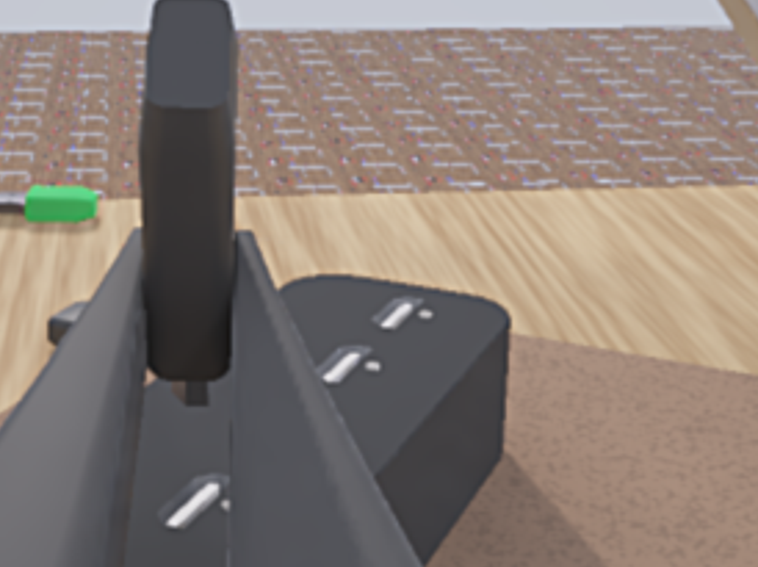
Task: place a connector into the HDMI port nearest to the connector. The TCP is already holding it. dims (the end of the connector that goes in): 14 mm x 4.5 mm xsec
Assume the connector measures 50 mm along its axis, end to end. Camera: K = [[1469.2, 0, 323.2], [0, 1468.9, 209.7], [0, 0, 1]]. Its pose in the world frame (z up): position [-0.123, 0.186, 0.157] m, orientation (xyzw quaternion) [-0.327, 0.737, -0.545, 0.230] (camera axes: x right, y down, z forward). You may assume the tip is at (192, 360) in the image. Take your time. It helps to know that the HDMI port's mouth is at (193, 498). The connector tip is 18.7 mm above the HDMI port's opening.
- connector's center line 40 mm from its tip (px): (190, 121)
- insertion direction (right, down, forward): [-0.02, 0.95, 0.30]
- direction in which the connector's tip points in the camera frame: [-0.06, 0.68, 0.73]
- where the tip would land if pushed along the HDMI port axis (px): (193, 498)
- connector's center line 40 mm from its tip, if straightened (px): (188, 35)
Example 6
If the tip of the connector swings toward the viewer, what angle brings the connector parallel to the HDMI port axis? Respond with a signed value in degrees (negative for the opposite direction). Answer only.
30
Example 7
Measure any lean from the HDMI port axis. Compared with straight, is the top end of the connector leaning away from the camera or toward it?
Toward
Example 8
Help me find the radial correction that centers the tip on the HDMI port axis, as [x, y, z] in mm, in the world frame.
[0.0, 0.0, 0.0]
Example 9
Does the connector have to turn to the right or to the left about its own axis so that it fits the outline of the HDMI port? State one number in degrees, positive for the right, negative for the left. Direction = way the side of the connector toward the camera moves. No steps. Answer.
-26
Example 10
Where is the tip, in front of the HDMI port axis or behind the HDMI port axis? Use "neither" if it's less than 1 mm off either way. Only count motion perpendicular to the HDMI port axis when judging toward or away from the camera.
neither
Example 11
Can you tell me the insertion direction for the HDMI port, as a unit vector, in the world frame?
[0.00, 0.00, -1.00]
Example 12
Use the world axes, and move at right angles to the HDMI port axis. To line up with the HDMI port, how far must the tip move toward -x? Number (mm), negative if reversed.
0.0
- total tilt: 30°
